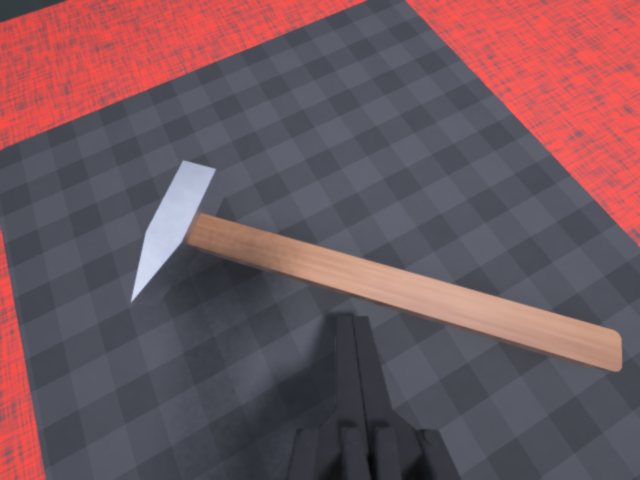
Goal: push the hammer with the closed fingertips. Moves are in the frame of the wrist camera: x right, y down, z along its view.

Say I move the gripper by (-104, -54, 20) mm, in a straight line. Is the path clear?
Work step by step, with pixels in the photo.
Path of the gripper's tip: (351, 329) to (176, 230)
Height above the table: 12 mm to 12 mm
After 52 mm, a finger hits the hammer at (283, 272).
Answer: No
